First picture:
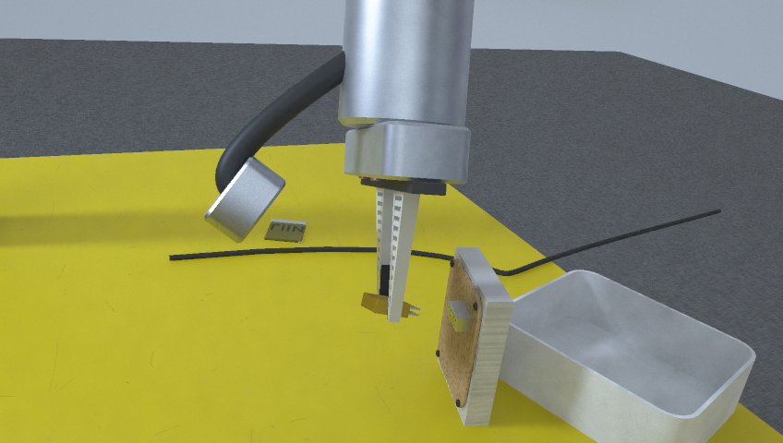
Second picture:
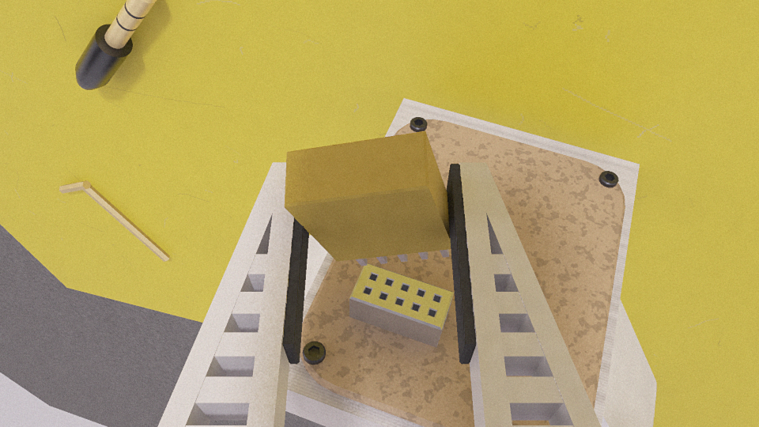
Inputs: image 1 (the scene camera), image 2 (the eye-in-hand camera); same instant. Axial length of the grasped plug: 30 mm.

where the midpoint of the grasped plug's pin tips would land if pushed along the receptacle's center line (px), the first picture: (453, 308)
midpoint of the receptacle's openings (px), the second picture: (402, 294)
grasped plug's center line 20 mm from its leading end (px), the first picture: (384, 304)
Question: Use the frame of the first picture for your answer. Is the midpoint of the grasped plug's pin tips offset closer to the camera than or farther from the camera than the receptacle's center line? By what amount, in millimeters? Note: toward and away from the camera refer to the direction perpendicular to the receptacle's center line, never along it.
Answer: 2.5 mm closer
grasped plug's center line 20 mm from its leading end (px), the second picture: (374, 200)
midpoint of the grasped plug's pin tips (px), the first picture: (413, 309)
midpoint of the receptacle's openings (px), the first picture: (451, 316)
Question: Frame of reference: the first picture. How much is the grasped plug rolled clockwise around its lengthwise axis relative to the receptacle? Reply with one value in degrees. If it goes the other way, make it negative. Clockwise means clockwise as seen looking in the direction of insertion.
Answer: -20
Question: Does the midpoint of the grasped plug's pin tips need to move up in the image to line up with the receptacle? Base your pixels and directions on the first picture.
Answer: no
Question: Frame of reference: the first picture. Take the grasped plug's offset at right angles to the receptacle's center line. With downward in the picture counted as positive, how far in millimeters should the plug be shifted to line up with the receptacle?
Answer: +4.2 mm
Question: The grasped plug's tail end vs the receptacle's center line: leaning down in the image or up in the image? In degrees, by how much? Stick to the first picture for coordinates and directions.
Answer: 8 degrees up
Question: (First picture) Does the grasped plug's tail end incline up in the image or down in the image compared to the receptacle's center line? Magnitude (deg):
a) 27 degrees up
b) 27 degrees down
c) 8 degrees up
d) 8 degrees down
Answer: c
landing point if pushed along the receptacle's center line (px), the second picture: (395, 314)
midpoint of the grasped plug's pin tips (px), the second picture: (404, 248)
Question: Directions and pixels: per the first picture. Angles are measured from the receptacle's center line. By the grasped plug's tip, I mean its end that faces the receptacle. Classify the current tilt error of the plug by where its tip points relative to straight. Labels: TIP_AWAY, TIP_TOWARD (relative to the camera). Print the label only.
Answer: TIP_AWAY
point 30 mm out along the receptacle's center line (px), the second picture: (414, 207)
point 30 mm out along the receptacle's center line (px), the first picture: (403, 316)
